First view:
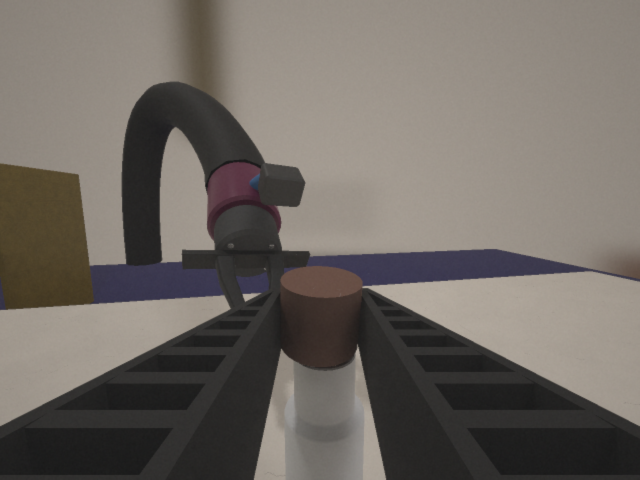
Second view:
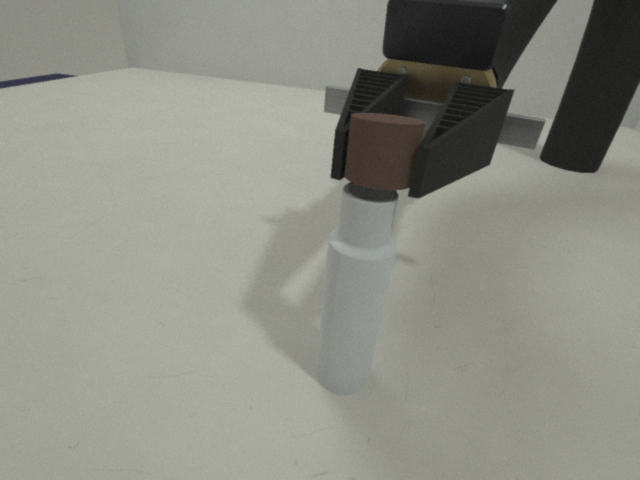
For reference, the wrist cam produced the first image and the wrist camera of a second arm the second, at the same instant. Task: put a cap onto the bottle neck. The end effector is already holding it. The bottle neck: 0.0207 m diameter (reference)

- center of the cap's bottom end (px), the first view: [318, 341]
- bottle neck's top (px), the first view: [324, 350]
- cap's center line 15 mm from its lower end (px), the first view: [320, 298]
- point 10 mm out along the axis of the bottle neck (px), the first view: [324, 322]
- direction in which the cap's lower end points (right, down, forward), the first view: [-0.04, 0.97, 0.24]
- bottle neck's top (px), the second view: [370, 191]
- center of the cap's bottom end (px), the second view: [378, 179]
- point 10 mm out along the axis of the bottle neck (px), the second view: [374, 165]
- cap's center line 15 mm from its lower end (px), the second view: [385, 137]
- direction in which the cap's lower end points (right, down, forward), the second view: [-0.08, 0.90, 0.43]
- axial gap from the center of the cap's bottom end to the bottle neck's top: 4 mm
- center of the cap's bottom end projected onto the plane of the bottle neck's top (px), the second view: [376, 190]
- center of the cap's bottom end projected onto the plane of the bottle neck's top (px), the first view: [318, 353]

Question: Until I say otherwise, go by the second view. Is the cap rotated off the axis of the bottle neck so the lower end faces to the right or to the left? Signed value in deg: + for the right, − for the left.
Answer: 1.0

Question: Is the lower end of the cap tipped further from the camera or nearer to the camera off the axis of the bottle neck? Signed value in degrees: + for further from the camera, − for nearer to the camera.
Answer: -5.9

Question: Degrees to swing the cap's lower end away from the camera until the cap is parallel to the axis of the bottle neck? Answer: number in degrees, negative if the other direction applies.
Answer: 5.9

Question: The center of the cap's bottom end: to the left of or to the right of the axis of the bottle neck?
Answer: right

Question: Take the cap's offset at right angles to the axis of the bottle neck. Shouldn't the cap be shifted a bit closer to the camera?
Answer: Yes

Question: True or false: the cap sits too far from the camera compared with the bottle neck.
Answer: True

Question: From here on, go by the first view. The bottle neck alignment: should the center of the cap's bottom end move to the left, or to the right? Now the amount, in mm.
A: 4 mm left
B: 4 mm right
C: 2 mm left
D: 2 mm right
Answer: D

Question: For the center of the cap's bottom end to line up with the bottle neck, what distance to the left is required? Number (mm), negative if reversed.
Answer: -2
